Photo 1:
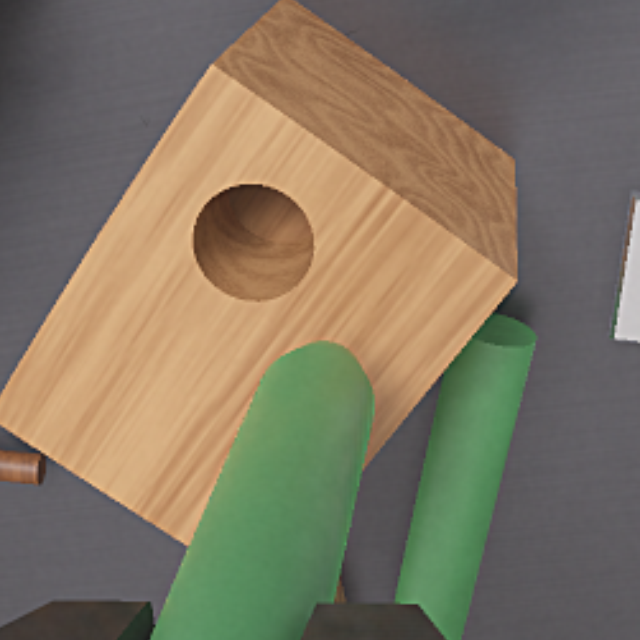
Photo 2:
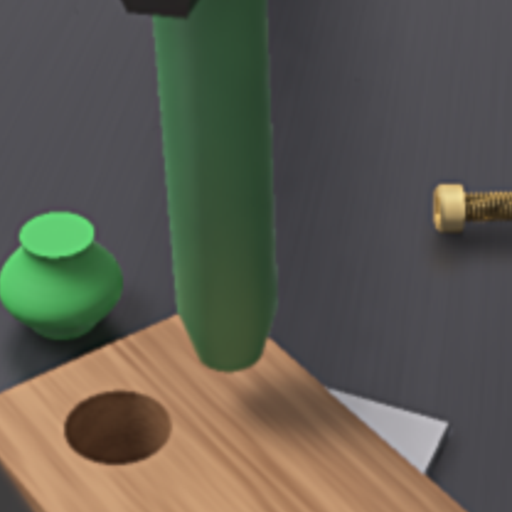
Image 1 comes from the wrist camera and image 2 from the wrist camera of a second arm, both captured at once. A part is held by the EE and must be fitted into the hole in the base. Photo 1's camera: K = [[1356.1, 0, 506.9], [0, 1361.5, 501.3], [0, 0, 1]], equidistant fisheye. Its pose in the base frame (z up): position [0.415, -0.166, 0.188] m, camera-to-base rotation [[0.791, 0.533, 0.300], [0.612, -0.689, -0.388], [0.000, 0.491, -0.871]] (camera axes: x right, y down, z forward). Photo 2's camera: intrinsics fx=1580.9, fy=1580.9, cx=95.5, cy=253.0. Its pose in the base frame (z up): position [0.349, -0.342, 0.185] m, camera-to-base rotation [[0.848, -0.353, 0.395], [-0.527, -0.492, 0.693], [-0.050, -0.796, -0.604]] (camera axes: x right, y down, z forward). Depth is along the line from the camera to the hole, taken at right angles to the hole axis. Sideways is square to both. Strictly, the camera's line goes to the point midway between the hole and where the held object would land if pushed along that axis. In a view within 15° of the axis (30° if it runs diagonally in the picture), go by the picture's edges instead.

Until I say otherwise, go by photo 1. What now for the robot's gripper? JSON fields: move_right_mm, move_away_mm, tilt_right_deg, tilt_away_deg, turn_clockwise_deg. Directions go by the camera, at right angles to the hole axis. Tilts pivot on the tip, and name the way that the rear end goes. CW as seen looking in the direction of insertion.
{"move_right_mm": -12.4, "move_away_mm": -7.5, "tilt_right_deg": 1, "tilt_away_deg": 3, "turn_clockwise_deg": 0}
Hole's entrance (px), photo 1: [252, 243]
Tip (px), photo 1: [324, 377]
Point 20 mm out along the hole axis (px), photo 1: [216, 311]
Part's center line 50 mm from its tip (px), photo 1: [242, 634]
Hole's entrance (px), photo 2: [117, 426]
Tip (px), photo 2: [229, 350]
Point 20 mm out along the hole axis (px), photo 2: [110, 301]
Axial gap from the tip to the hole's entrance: 8.7 mm
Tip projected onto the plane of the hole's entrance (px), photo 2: [229, 403]
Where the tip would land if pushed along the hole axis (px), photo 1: [334, 345]
